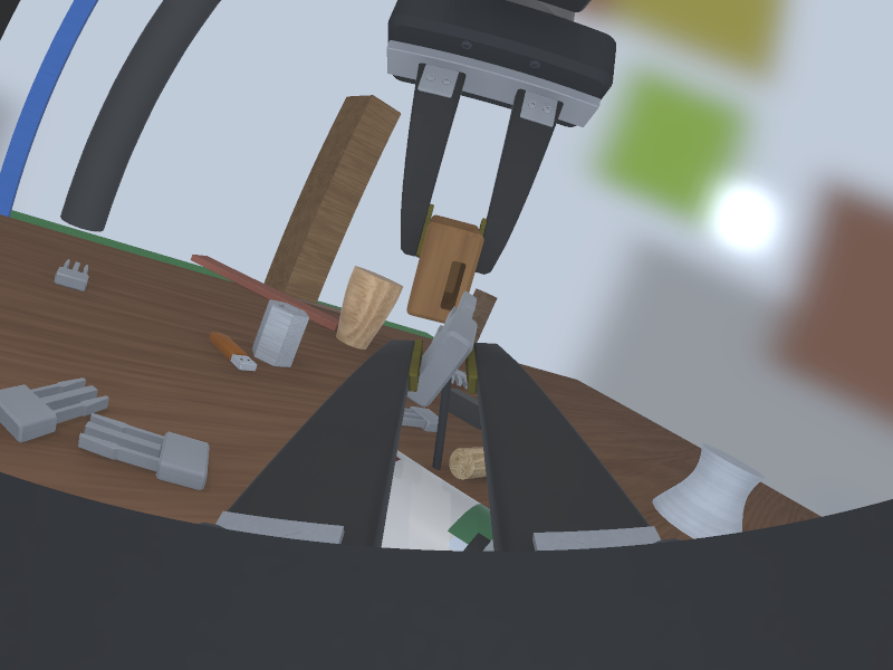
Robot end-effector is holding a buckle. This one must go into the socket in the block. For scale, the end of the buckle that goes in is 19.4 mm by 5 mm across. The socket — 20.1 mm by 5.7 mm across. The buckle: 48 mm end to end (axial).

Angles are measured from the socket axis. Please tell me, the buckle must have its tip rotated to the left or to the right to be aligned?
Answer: To the left.
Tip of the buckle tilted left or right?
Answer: Right
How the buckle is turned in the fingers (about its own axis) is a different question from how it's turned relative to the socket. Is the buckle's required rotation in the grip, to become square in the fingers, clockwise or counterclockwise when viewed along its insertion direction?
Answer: Counterclockwise
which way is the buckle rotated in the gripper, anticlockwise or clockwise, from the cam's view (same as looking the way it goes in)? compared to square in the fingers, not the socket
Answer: clockwise
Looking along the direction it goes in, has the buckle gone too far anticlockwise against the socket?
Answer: No
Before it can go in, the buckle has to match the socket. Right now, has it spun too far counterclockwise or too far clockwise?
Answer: clockwise
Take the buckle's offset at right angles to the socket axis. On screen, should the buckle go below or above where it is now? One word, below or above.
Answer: above
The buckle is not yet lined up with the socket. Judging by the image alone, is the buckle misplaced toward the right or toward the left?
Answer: Toward the right
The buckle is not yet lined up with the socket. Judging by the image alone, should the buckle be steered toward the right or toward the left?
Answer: Toward the left
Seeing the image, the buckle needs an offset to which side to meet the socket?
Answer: The left
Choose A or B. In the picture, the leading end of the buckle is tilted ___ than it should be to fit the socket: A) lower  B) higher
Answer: B
